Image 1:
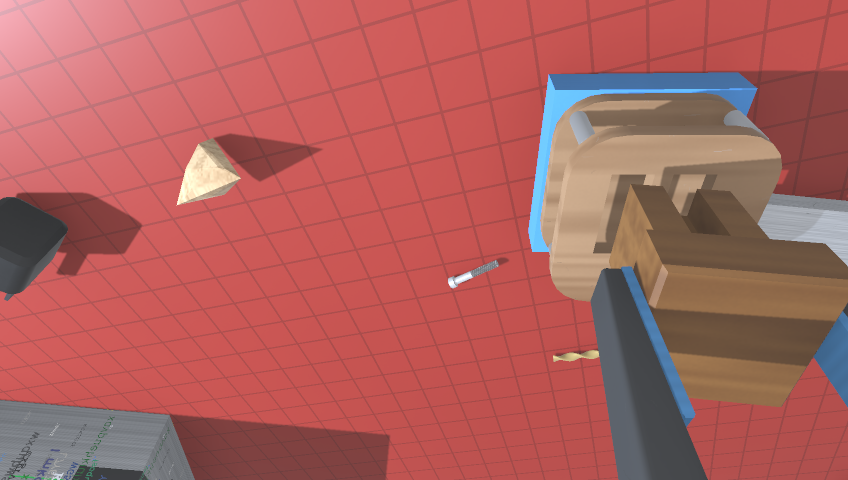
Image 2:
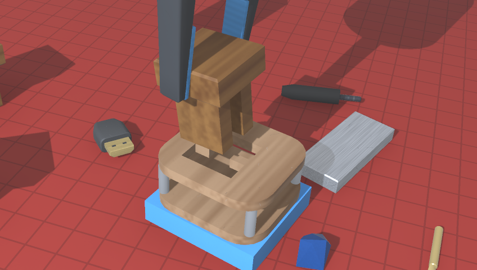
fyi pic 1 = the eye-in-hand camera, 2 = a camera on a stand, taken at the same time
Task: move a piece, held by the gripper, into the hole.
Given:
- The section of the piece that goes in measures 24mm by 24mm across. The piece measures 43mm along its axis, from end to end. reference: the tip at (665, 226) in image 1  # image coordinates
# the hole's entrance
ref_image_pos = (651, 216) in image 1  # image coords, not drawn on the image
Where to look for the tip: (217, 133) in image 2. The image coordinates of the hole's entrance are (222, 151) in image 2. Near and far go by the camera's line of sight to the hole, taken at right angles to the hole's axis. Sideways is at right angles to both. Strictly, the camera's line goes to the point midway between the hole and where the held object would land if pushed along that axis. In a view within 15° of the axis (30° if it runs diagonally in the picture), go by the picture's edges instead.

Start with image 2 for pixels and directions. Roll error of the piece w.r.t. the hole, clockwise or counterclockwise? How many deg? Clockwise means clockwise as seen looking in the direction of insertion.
Clockwise, 3°
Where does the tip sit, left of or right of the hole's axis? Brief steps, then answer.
Tip at (217, 133), hole at (222, 151)
Gap along the axis ≈ 8.9 mm
Pushed straight in, it lands at (216, 148)
Its miss has a component of 5.9 px left
Scale that way ≈ 2.13 px/mm
Offset = 5.9 / 2.13 = 2.8 mm
Final answer: Left
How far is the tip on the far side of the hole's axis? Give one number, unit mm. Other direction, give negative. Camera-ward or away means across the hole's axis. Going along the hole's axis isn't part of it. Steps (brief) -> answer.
Image 2: tip at (217, 133), hole at (222, 151)
Image 1: tip at (665, 226), hole at (651, 216)
Let g be the gap along the axis, d the offset away from image 2's camera, and s the offset to the right in image 2
s ≈ -2.8 mm
In image 2 it looks 8.1 mm out along the axis: 0.78 g + 0.62 d = 8.1
In image 1 it looks 1.9 mm across the axis (right is positive): 1.0 d - 0.03 s = 1.9
Solving: g = 8.9 mm, d = 1.8 mm
Final answer: +1.8
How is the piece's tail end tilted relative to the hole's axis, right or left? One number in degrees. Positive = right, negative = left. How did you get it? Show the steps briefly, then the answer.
Tip at (217, 133)
30 mm back along its center line: (211, 78)
If it were straight, that would be at (219, 78)
The difference has a component of 8.0 px left
At about 2.31 px/mm, that's 8.0 / 2.31 = 3.5 mm
Its tail end leans asin(3.5 / 30) = 7° that way, so its tip points right
Final answer: -7
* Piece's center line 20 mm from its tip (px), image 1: (689, 272)
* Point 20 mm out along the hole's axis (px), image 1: (675, 263)
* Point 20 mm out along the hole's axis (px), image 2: (224, 116)
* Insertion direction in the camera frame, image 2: [-0.06, 0.80, 0.60]
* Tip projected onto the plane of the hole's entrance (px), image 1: (654, 206)
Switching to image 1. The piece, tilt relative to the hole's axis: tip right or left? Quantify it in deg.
0°
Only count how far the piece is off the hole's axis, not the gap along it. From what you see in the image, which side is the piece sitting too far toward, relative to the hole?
The right
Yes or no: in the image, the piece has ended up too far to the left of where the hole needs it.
No
